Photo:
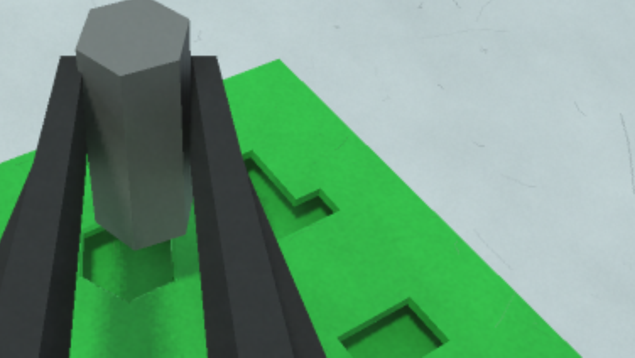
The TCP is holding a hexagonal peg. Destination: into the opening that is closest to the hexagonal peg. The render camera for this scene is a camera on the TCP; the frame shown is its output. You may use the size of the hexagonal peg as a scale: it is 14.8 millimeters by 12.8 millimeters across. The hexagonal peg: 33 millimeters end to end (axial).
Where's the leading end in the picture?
(145, 206)

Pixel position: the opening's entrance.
(128, 254)

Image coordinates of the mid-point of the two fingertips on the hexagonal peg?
(138, 92)

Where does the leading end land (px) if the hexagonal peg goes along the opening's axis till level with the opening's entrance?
(137, 275)

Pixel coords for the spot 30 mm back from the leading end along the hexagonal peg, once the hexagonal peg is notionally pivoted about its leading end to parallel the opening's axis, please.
(164, 44)

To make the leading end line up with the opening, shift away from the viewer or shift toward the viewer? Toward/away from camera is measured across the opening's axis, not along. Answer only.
away

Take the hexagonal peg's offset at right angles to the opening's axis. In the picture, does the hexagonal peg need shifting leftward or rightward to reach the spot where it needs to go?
It needs shifting leftward.

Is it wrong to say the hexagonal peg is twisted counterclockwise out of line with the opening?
Yes

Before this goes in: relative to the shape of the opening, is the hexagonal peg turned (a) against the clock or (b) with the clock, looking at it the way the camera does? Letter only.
b

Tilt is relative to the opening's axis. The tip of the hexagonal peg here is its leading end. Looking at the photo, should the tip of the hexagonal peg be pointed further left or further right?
It should be pointed further left.

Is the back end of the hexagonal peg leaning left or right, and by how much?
Left, 7°

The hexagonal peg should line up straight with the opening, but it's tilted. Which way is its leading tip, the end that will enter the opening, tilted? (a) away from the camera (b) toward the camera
a
